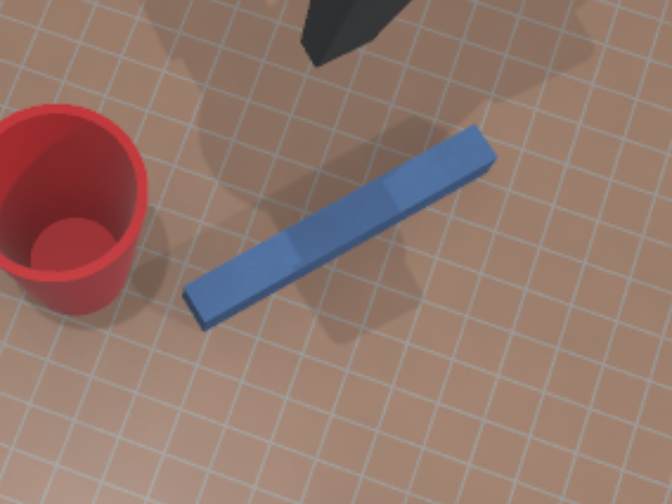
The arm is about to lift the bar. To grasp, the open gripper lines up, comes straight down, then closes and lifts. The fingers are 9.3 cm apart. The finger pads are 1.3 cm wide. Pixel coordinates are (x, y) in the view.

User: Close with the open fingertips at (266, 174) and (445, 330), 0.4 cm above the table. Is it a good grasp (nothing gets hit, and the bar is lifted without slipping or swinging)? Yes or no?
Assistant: Yes
